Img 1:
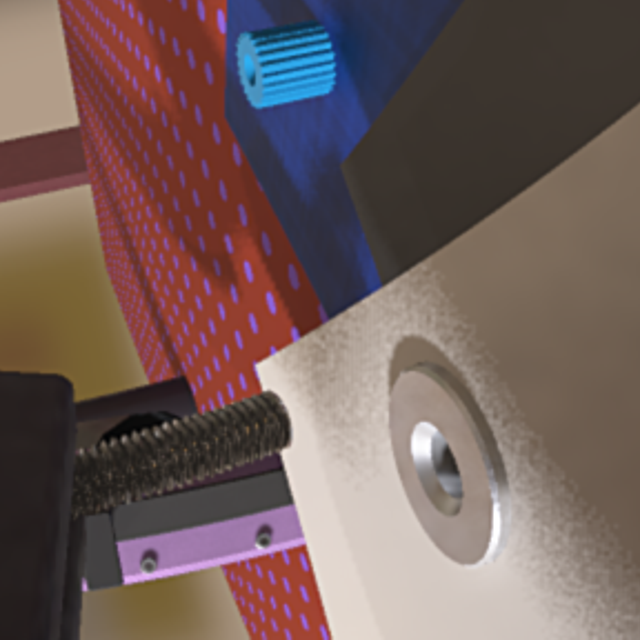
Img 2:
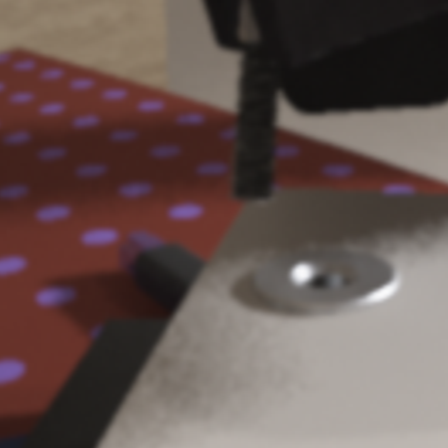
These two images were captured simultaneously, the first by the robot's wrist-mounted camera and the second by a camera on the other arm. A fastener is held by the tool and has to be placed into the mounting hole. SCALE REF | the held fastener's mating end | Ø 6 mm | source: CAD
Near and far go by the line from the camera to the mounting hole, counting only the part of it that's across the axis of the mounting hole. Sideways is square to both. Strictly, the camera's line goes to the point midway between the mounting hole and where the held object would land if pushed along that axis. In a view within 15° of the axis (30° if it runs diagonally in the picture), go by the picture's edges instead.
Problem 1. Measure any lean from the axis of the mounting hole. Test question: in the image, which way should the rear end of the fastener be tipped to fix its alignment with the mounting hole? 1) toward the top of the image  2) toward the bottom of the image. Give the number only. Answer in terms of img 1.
1
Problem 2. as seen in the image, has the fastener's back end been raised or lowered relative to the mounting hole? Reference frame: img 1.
it's been lowered.
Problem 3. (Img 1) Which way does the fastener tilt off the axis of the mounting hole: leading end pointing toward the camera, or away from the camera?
Away
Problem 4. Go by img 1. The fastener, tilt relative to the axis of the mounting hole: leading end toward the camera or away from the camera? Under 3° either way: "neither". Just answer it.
Away
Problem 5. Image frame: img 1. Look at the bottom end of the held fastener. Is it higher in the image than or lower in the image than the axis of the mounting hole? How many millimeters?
Higher, 9.4 mm
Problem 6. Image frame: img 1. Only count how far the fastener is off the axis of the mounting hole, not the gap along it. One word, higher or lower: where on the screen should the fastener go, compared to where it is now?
lower
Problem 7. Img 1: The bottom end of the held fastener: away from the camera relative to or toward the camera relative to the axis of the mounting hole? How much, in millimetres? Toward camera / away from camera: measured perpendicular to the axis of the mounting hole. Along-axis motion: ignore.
Away, 2.6 mm
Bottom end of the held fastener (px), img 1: (278, 419)
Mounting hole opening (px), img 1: (436, 470)
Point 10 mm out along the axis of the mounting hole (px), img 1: (335, 507)
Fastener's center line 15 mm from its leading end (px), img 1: (122, 470)
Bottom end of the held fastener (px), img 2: (251, 198)
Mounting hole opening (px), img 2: (325, 274)
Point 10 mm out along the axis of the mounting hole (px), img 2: (325, 205)
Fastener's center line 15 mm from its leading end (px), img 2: (258, 84)
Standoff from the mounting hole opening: 11.9 mm
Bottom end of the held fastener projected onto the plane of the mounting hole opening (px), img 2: (254, 282)
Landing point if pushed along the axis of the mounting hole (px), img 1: (394, 381)
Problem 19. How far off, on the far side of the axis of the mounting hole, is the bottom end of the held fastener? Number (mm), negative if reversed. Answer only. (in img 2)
-1.7
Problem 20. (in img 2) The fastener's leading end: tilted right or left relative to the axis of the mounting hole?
Left
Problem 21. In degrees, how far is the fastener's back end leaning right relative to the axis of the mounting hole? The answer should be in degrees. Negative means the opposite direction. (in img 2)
4.4
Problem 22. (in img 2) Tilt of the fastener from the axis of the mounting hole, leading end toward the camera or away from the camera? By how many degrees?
Toward, 7.6°
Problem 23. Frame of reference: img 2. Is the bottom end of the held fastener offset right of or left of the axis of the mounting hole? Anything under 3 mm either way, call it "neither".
Left
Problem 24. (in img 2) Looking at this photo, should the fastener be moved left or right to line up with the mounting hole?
It should be moved right.
